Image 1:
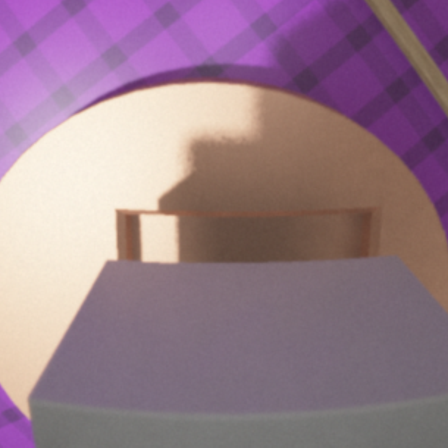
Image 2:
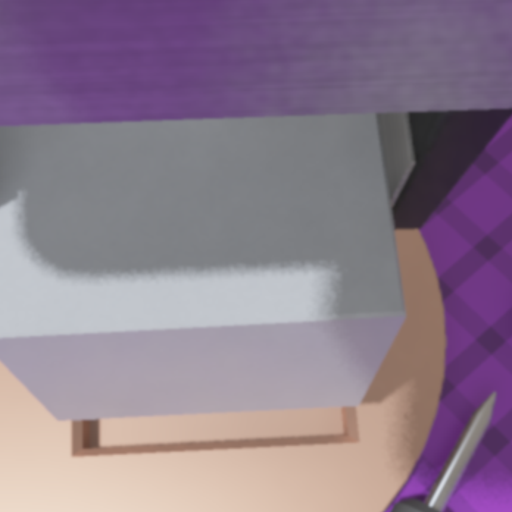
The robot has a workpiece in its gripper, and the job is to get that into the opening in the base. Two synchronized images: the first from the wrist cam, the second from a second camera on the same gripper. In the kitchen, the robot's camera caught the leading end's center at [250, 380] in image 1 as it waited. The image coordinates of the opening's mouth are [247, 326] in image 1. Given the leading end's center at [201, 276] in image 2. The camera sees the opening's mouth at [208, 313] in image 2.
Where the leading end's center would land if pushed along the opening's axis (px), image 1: [247, 326]
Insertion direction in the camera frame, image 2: [0.06, 0.32, 0.95]
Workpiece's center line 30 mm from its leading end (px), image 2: [189, 184]
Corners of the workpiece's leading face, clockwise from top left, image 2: [65, 163], [329, 147], [358, 406], [58, 421]
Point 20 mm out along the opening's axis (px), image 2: [201, 274]

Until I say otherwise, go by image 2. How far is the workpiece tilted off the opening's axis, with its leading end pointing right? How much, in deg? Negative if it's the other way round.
-1
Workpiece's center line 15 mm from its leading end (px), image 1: [254, 433]
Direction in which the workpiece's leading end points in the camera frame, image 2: [0.05, 0.36, 0.93]

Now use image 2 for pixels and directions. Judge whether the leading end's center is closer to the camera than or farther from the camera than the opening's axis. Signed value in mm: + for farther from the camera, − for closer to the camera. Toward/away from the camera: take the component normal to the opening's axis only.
0.0

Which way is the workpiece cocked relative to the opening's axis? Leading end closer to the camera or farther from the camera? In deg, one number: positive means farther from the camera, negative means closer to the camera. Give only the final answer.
-2

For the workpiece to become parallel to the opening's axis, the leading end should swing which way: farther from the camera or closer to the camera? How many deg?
Farther, 2 deg
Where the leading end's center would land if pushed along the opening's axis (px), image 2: [208, 313]
